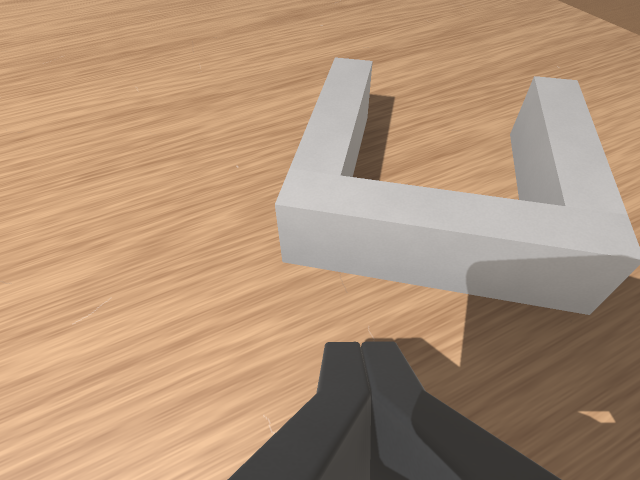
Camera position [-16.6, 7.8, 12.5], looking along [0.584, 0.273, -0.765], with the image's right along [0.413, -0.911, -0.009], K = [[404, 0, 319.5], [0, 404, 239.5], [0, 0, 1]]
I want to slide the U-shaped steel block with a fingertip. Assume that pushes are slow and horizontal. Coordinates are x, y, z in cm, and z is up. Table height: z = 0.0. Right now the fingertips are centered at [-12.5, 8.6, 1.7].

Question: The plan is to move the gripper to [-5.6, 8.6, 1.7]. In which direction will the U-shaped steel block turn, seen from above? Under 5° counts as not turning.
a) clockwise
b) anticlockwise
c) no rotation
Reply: c

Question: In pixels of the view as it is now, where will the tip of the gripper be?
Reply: [424, 213]

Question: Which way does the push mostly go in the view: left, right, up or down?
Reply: up

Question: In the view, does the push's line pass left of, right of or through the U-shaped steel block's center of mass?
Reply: Through it

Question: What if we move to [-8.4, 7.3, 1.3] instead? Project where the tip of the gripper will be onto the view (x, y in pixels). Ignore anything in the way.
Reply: [438, 291]

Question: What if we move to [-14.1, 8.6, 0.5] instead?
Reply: [336, 453]

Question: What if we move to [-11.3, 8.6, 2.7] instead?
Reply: [378, 329]
